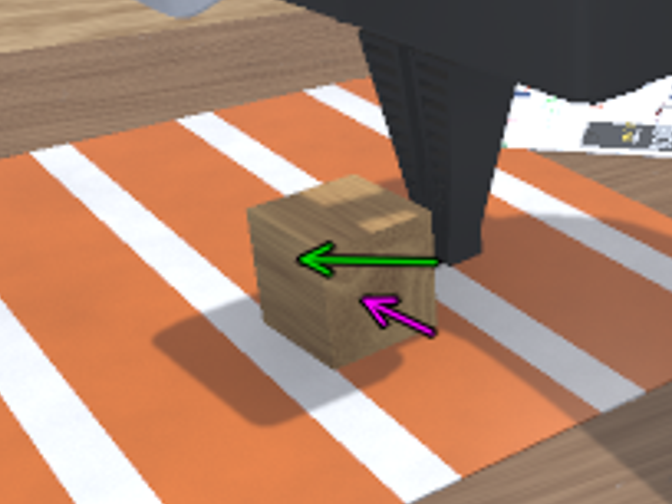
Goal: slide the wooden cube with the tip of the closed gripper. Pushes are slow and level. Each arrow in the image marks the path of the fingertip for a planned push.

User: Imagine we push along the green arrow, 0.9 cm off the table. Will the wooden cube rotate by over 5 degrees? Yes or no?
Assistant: Yes

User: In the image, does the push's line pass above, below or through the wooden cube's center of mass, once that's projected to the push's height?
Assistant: Above it

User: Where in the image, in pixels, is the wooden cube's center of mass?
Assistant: [344, 268]

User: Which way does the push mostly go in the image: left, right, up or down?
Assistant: left

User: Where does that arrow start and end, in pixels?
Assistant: From [436, 262] to [303, 259]
